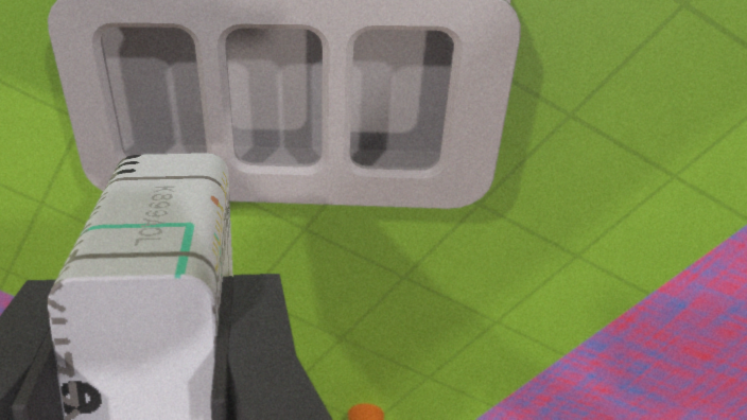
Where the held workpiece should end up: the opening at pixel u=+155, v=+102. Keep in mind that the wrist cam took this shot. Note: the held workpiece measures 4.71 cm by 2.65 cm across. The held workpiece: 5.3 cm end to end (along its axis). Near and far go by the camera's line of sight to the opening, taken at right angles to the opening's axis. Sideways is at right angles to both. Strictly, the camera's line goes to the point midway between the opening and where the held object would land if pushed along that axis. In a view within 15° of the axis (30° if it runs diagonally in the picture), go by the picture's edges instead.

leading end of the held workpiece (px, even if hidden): (177, 242)
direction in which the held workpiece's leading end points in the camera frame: [-0.03, -0.31, 0.95]
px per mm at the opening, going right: 3.4
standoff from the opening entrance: 47.8 mm
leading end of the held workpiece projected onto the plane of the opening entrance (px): (210, 131)
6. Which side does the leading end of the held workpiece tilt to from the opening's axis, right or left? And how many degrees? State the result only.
0°
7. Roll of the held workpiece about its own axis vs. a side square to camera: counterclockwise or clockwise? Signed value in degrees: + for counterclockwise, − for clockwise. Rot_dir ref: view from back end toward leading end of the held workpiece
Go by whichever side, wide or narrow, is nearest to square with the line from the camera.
15
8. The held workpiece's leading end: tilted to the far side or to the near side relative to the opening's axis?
far side
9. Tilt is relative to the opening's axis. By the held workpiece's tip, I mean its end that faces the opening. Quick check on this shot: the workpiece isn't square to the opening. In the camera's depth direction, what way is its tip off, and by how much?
Away from the camera, 17°
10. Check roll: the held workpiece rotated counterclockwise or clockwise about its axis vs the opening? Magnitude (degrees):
clockwise, 1°
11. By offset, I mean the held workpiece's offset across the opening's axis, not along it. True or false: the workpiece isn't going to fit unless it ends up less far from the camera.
True
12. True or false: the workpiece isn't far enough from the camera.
False
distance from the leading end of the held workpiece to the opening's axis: 18.9 mm
